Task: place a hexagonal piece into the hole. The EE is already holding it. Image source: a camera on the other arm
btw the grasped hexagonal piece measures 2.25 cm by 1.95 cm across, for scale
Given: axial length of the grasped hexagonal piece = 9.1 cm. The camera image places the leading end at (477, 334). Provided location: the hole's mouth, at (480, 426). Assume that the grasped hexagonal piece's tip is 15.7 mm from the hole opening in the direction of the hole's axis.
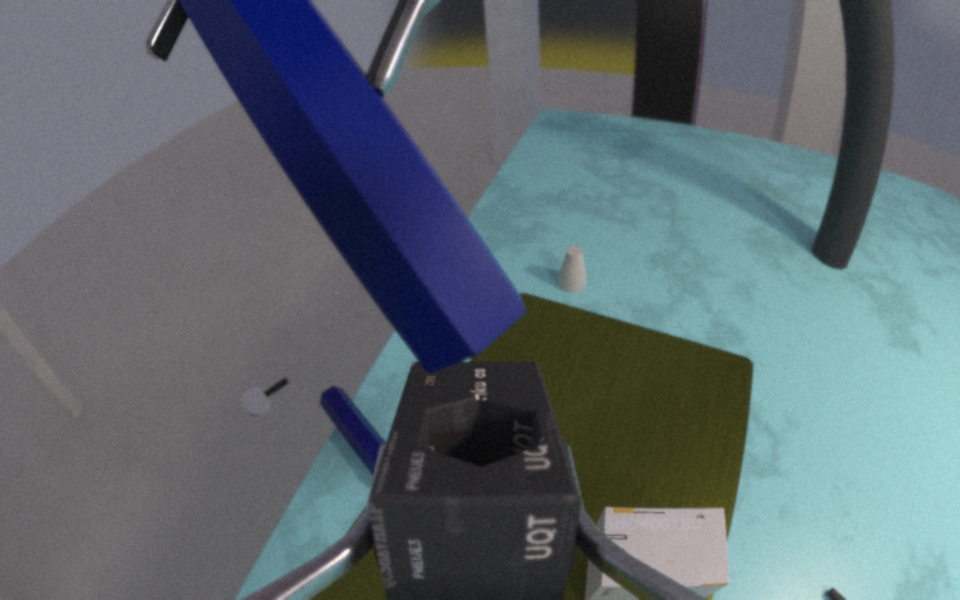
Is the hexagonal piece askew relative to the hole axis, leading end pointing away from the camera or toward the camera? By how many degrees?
toward, 2 deg

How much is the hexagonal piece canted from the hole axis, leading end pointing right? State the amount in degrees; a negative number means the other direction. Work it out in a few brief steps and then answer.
Leading end at (477, 334)
50 mm back along its center line: (314, 101)
If it were straight, that would be at (477, 41)
The difference has a component of 166.4 px left
At about 5.89 px/mm, that's 166.4 / 5.89 = 28.3 mm
Its back end leans asin(28.3 / 50) = 34° that way, so its leading end points right
Answer: 34

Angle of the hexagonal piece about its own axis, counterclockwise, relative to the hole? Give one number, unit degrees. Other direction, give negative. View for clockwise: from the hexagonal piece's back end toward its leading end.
0

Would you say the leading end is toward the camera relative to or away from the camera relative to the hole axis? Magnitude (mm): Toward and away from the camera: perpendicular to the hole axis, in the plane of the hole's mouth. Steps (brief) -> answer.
Leading end at (477, 334), hole at (480, 426)
Gap along the axis ≈ 15.7 mm
Pushed straight in, it lands at (477, 412)
Its miss has a component of 13.9 px away from the camera
Scale that way ≈ 2.77 px/mm
Offset = 13.9 / 2.77 = 5.0 mm
Answer: away, 5.0 mm

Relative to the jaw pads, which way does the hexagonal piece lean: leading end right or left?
right
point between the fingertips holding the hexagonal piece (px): (250, 67)
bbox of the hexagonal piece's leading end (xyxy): [432, 300, 523, 371]
